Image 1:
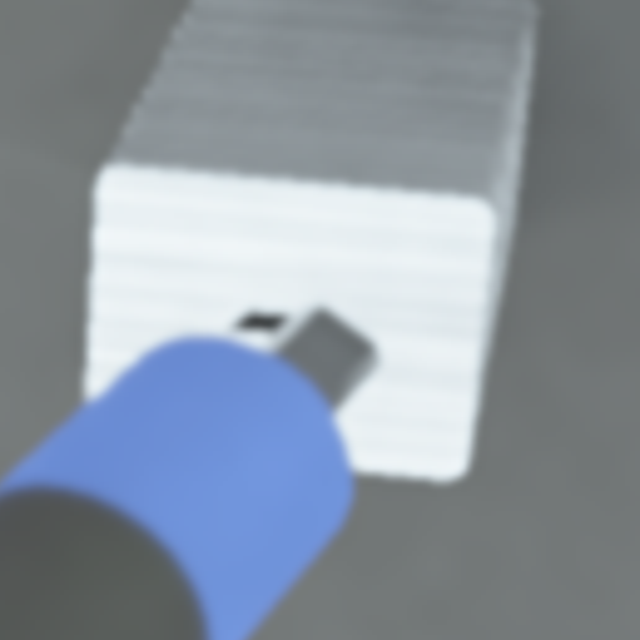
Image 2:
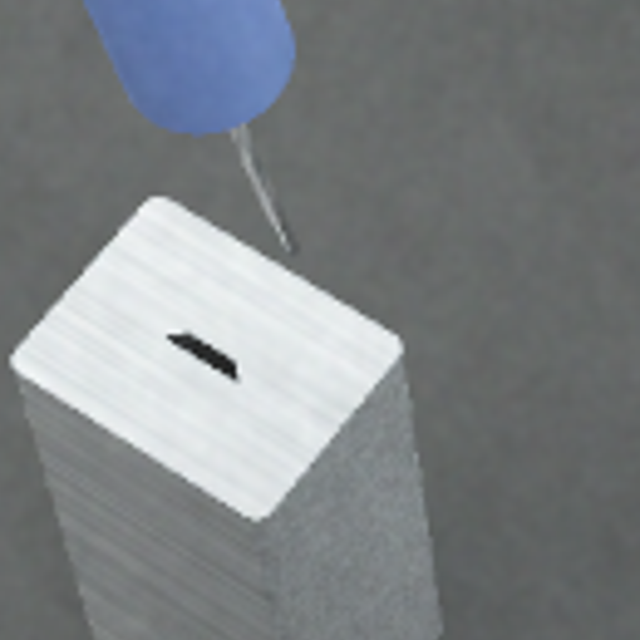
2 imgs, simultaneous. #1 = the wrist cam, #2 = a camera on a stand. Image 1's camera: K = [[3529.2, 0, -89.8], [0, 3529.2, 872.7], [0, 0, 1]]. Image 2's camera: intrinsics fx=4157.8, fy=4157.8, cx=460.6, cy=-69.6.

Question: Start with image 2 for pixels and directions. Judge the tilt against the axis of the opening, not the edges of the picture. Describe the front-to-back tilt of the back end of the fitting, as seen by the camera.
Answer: Leaning away from the camera
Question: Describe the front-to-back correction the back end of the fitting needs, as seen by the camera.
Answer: Leaning toward the camera
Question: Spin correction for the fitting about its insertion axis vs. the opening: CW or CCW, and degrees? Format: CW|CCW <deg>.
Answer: CCW 28
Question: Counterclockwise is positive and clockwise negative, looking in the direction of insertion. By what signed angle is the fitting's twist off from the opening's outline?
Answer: -28°
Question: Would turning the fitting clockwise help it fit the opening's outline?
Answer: No.
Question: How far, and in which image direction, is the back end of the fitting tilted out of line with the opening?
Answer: 9° to the left
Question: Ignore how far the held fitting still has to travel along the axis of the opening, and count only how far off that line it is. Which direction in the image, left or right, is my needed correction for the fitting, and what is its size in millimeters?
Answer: Left, 5.4 mm
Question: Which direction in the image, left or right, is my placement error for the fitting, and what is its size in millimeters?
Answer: Right, 5.4 mm
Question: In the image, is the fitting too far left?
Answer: No
